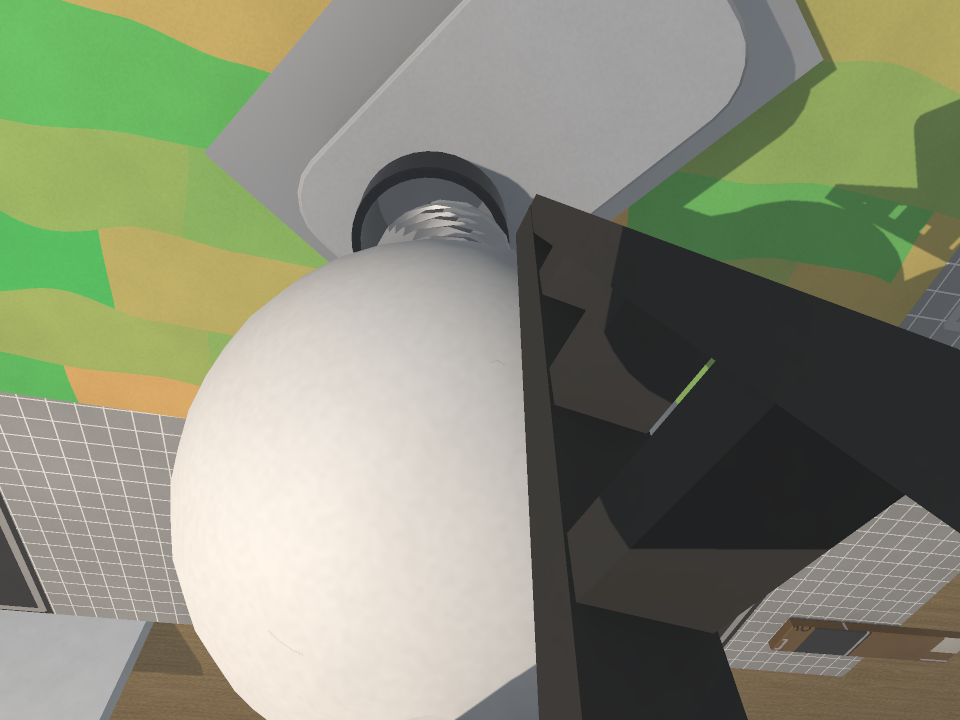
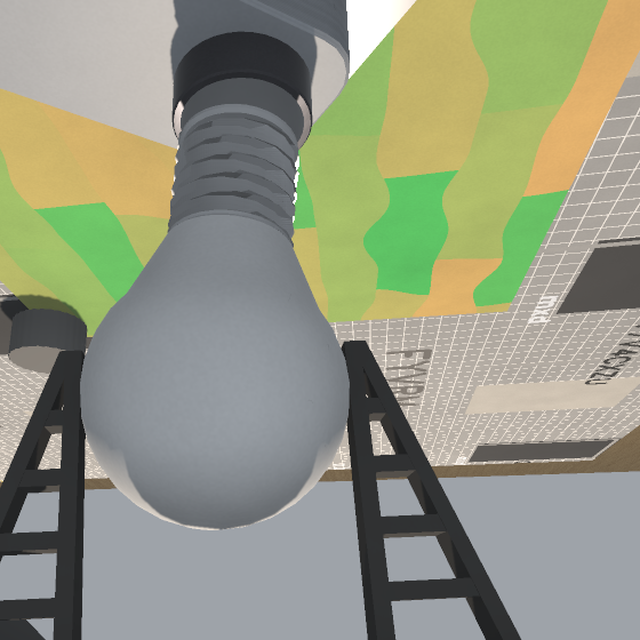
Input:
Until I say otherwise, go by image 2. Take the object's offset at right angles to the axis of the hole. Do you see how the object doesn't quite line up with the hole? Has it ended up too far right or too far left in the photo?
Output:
It's ended up too far left.

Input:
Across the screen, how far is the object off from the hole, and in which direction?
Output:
0.6 mm to the left

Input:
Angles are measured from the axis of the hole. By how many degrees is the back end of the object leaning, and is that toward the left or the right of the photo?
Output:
4°, toward the left.

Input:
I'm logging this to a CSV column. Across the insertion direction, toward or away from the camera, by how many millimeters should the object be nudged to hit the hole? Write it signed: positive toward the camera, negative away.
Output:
-3.0

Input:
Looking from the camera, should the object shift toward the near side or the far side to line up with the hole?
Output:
Far side

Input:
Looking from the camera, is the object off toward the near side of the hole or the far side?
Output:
Near side
